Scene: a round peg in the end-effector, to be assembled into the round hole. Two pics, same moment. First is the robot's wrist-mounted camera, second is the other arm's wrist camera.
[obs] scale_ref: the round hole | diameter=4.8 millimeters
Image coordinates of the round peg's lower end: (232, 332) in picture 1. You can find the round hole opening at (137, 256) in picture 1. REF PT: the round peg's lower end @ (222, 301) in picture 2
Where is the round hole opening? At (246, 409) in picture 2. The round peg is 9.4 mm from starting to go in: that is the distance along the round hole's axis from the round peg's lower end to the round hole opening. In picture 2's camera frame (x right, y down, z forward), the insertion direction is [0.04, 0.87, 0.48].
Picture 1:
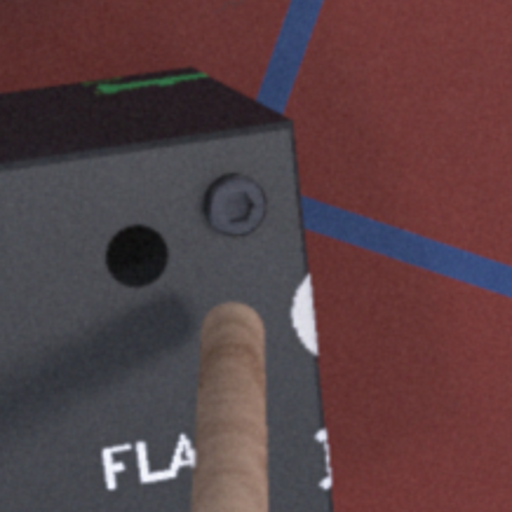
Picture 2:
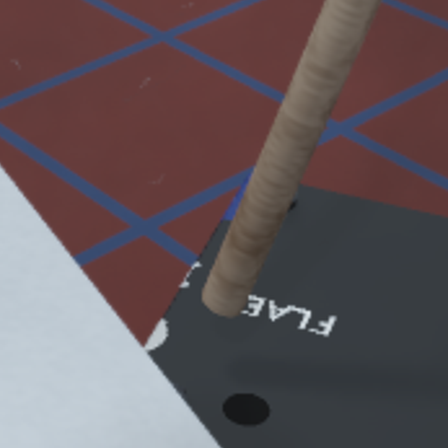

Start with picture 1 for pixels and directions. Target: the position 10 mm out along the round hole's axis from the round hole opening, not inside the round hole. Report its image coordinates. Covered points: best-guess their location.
(167, 285)
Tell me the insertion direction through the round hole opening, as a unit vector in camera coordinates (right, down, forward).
[-0.33, -0.30, 0.90]
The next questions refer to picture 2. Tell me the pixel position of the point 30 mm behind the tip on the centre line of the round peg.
(326, 62)
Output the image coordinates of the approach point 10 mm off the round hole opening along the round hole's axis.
(250, 333)
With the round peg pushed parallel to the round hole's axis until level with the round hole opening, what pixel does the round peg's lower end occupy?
(219, 370)
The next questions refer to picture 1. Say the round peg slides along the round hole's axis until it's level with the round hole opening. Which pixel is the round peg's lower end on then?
(200, 302)
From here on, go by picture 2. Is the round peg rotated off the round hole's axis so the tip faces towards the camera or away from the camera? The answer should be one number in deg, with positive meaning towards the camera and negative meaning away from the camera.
-0.5
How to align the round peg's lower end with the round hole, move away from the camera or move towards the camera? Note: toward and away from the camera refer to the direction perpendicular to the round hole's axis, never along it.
Towards
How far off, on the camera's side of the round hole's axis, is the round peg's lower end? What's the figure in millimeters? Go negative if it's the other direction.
-5.4
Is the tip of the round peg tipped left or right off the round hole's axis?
Left
